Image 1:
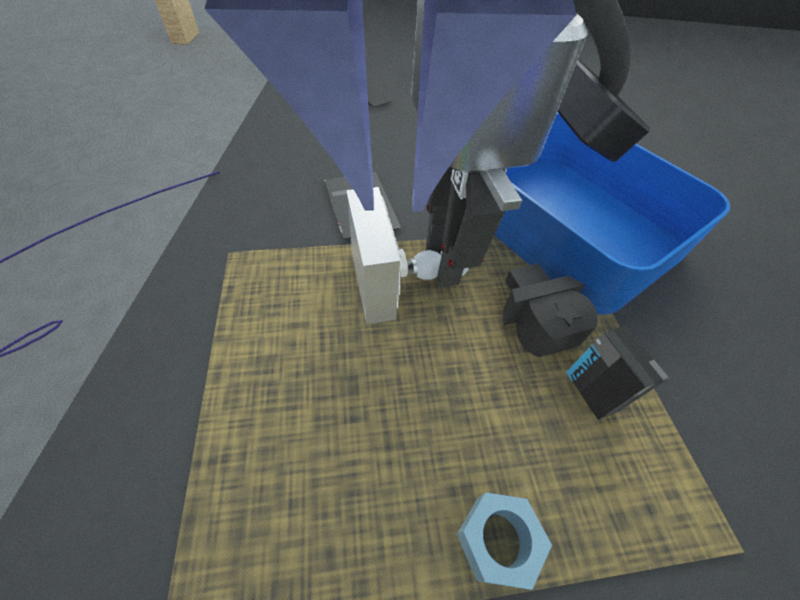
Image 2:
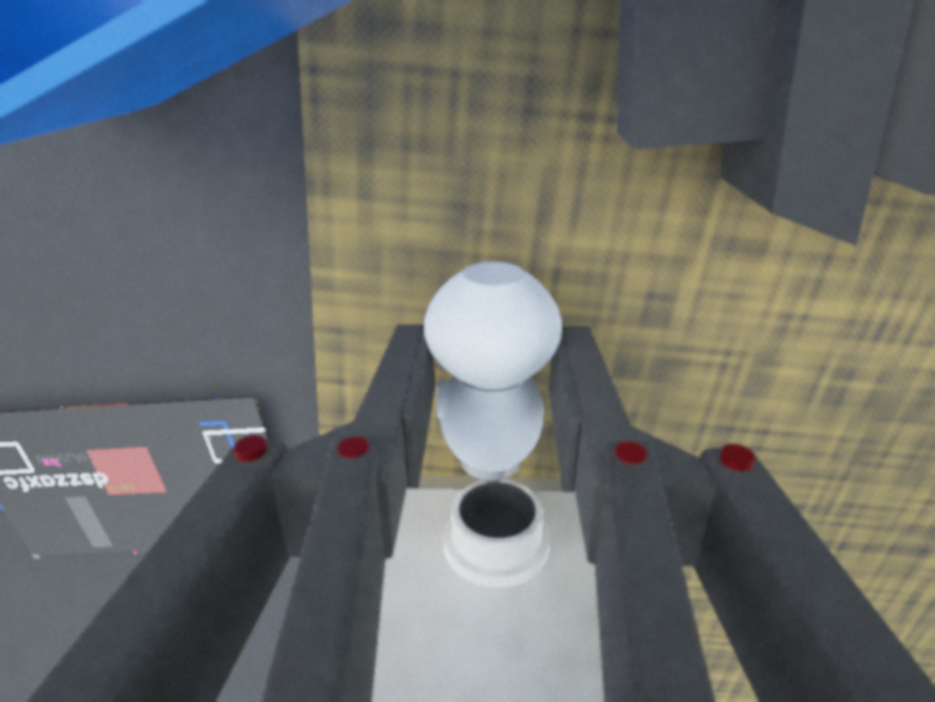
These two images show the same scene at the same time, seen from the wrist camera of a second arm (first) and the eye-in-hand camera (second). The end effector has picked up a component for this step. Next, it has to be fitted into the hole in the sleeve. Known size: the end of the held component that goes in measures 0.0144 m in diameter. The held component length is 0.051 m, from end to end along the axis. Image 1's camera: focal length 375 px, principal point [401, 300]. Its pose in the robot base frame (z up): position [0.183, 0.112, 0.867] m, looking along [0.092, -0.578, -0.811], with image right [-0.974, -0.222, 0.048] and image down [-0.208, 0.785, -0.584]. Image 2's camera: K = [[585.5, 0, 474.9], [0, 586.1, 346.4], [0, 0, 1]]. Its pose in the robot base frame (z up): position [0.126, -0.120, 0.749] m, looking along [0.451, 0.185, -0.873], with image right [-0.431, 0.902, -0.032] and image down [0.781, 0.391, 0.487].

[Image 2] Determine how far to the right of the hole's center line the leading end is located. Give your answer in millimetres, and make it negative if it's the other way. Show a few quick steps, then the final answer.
Leading end at [490, 472], hole at [497, 508]
Gap along the axis ≈ 3.0 mm
Pushed straight in, it lands at [490, 481]
Its miss has a component of 7.0 px to the left
Scale that way ≈ 4.28 px/mm
Offset = 7.0 / 4.28 = 1.6 mm
Final answer: -1.6

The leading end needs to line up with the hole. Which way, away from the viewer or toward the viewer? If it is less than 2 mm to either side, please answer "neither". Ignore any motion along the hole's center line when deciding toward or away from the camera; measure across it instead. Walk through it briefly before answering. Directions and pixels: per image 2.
Image 2: leading end at [490, 472], hole at [497, 508]
Image 1: leading end at [407, 268], hole at [404, 262]
Let g be the gap along the axis, d the offset away from image 2's camera, and s the offset to the right in image 2
s ≈ -1.6 mm
In image 2 it looks 8.3 mm out along the axis: 0.71 g + 0.7 d + 0.01 s = 8.3
In image 1 it looks 1.4 mm out along the axis: 0.98 g - 0.14 d + 0.12 s = 1.4
Solving: g = 2.9 mm, d = 8.9 mm
Final answer: toward
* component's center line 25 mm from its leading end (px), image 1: [437, 263]
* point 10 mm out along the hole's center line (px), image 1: [417, 260]
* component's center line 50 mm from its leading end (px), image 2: [493, 276]
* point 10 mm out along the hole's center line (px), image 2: [497, 475]
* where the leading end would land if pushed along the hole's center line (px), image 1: [403, 268]
